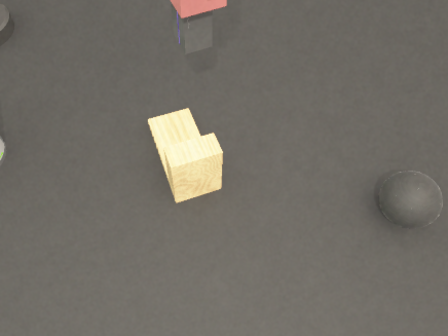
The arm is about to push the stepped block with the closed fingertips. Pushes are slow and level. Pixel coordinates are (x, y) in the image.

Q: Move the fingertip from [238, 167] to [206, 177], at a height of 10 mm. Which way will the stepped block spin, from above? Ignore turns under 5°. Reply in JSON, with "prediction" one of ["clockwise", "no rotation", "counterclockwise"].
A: {"prediction": "clockwise"}
